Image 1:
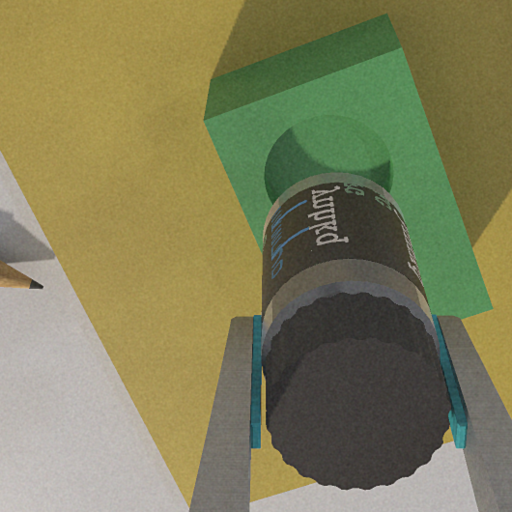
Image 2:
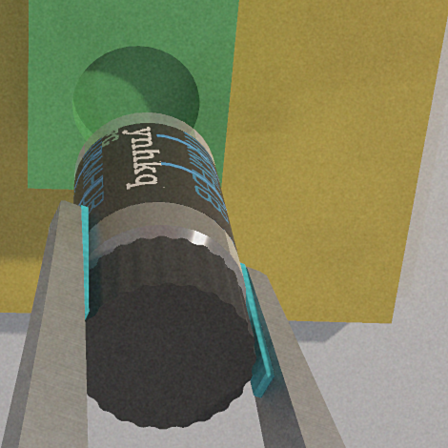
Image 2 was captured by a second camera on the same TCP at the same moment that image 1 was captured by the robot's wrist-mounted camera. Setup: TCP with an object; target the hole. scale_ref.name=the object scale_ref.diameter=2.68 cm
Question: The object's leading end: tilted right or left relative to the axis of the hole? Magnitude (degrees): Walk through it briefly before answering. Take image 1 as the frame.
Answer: Leading end at (334, 233)
50 mm back along its center line: (354, 390)
If it were straight, that would be at (354, 390)
The difference has a component of 0.0 px right
At about 7.02 px/mm, that's 0.0 / 7.02 = 0.0 mm
Its tail end leans asin(0.0 / 50) = 0° that way
Answer: 0°
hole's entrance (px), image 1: (328, 175)
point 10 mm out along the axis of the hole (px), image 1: (331, 195)
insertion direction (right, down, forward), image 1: [0.02, -0.39, 0.92]
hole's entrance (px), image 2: (135, 105)
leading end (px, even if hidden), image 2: (144, 171)
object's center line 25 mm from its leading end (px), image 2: (152, 240)
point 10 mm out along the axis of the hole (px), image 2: (138, 124)
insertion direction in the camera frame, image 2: [0.02, -0.40, 0.92]
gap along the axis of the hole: 29.0 mm
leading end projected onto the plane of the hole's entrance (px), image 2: (137, 108)
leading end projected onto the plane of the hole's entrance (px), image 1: (326, 172)
